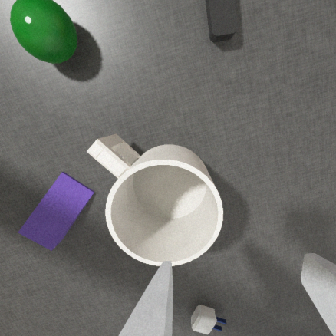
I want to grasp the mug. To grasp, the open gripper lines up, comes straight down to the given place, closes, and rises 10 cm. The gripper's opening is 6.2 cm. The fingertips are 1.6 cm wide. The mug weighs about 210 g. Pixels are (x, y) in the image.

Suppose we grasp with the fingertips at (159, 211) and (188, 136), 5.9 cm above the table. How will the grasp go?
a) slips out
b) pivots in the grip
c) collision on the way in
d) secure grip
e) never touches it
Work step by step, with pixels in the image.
Way in: clear.
The fingers overlap it by 2.2 cm from their tips.
Width at the pads: 0.6 cm
Once gripped, the pads press on it about 5° from head-on.
Weight: about 210 g
Center of mass: (163, 190), 3.6 cm horizontally from the middle of where it's gripped
The pads can hold that.
Answer: d
